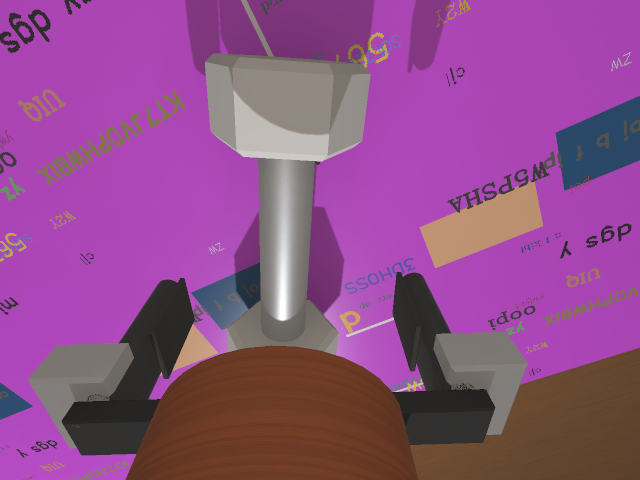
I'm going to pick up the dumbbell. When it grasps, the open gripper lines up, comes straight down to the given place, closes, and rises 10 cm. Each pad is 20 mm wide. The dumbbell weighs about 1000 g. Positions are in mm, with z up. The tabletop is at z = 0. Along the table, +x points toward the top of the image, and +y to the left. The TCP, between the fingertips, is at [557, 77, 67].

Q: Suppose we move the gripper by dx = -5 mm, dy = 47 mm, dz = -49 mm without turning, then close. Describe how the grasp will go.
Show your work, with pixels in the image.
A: Open fingertips: [129, 248] and [282, 244]
Their height above the table: 18 mm
Way in: a finger hits the dumbbell at [282, 284].
Answer: A finger hits the dumbbell on the way in.
